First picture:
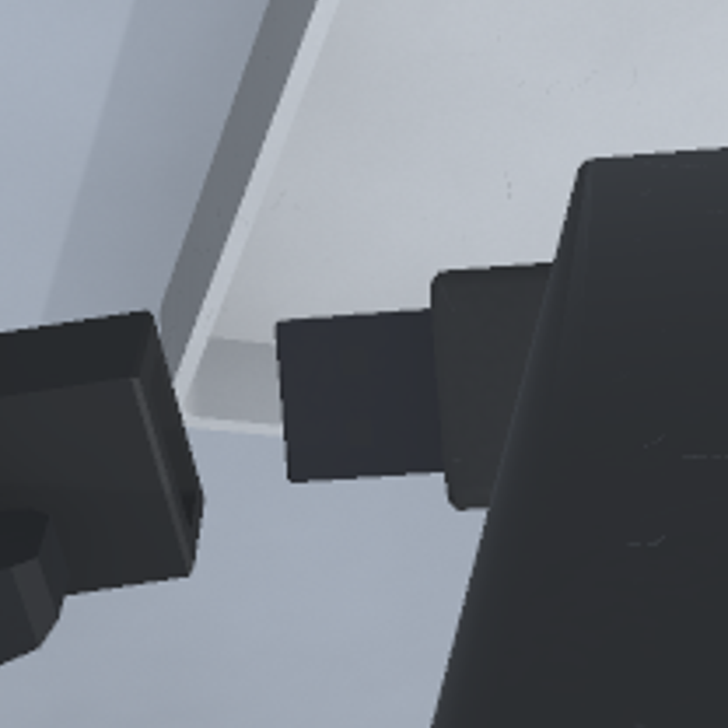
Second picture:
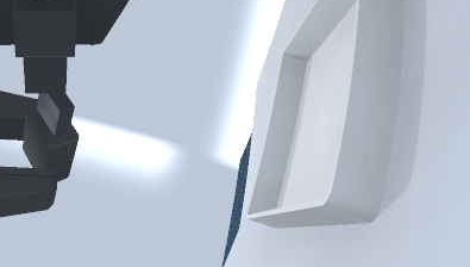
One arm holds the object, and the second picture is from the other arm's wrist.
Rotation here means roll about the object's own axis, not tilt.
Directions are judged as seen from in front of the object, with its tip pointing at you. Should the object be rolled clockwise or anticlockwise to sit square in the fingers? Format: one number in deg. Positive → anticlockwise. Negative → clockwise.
-27

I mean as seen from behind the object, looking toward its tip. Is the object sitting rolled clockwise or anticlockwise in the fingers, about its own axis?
clockwise

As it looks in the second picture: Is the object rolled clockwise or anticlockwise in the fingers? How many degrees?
anticlockwise, 27°

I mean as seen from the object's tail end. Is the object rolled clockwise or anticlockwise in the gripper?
clockwise
